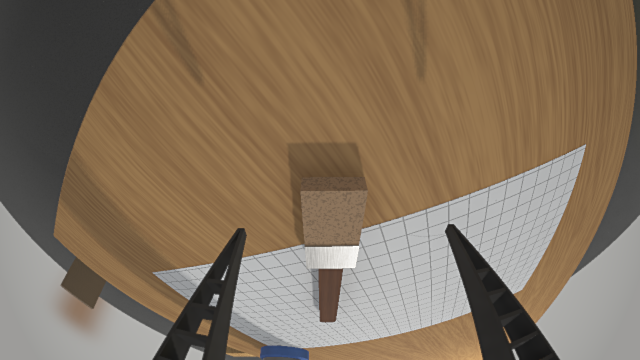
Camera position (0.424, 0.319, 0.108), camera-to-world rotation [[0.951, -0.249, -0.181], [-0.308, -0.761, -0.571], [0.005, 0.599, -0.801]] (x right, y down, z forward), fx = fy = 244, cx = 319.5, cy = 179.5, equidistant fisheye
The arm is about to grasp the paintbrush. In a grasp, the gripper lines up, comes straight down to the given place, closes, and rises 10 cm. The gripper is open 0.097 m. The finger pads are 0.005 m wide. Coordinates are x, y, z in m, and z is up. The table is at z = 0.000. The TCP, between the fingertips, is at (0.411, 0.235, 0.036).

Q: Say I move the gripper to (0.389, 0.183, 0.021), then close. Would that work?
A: No

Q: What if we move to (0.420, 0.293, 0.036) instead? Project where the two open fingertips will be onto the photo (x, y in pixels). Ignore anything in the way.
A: (191, 116) and (468, 117)

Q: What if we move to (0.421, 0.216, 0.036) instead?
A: (280, 253) and (458, 244)

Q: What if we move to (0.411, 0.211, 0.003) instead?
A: (275, 217) and (426, 214)

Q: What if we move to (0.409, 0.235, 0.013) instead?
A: (250, 200) and (427, 198)

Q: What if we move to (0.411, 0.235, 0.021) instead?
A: (251, 209) and (436, 207)

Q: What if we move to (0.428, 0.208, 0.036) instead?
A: (300, 259) and (468, 249)
